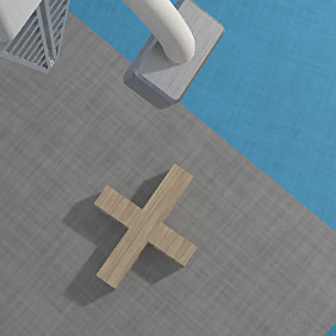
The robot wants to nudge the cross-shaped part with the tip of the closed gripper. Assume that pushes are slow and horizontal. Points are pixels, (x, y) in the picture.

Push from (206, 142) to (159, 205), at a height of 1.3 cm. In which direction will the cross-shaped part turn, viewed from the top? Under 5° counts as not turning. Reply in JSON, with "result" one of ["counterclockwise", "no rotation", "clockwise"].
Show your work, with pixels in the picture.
In the picture, it goes mostly down.
The center of mass is at (145, 226).
The push's line passes through the center of mass.
Pushing down, through the center of mass, slides it with almost no turn.
Answer: {"result": "no rotation"}
